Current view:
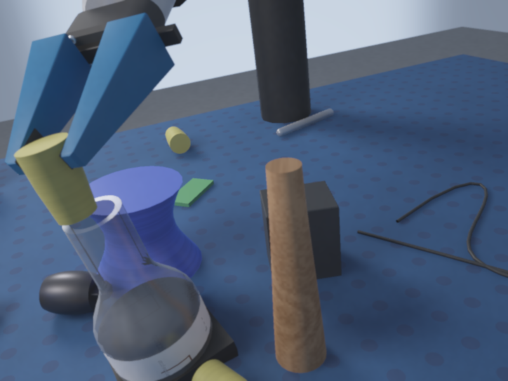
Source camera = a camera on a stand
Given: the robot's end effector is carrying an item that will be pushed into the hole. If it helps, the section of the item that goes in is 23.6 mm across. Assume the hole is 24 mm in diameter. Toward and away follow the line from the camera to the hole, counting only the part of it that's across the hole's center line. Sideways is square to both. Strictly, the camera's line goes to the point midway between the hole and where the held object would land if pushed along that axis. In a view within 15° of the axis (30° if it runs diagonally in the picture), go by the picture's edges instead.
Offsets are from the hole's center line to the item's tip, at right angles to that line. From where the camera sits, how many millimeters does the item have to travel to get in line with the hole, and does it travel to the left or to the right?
6 mm, to the right
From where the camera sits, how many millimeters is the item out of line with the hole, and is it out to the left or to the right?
6 mm, to the left
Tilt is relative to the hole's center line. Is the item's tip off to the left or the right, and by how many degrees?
The left, 2°
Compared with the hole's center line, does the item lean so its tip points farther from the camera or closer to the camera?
closer
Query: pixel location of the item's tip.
[77, 214]
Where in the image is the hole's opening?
[92, 213]
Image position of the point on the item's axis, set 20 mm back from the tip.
[59, 178]
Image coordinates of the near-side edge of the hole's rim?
[97, 223]
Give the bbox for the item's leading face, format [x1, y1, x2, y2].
[57, 203, 97, 225]
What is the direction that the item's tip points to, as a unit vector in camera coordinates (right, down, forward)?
[0.28, 0.86, 0.43]
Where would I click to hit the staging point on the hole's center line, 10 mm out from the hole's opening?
[83, 197]
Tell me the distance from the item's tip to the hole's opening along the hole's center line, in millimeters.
4
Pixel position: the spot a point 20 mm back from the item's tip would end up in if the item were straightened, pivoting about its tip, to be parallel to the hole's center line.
[58, 180]
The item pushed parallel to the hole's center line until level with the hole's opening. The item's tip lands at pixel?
[81, 219]
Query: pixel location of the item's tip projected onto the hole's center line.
[88, 208]
